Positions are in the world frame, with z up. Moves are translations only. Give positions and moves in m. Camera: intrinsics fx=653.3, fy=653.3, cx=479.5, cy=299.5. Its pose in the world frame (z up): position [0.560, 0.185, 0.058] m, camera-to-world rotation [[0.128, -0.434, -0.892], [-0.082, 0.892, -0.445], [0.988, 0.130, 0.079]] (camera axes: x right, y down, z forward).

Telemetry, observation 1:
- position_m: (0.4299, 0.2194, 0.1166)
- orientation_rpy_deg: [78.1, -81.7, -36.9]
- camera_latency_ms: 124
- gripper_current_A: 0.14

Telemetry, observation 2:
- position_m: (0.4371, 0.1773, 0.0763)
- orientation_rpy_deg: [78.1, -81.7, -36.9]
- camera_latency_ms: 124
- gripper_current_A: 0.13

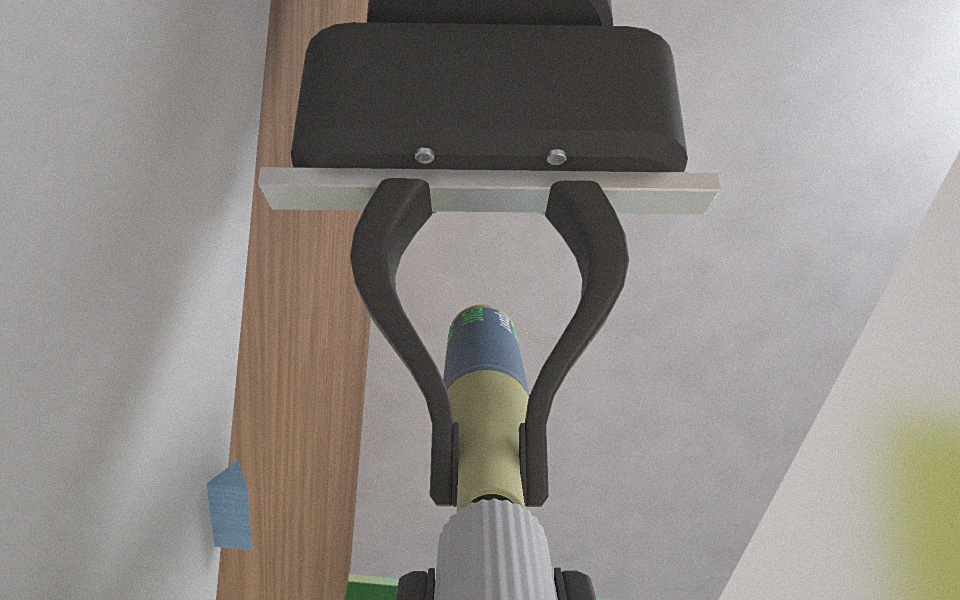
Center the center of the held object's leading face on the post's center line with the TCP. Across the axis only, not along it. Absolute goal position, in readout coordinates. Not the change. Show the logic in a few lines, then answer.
Now at (0.4371, 0.1773, 0.0763)
Move by (0.0003, -0.0004, -0.0001)
x: 0.4371 + 0.0003 = 0.4374
y: 0.1773 - 0.0004 = 0.1769
z: 0.0763 - 0.0001 = 0.0762
=> (0.4374, 0.1769, 0.0762)

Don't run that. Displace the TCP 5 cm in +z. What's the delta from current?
(0.0000, 0.0000, 0.0500)

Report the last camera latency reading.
124 ms

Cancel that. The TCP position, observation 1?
(0.4299, 0.2194, 0.1166)
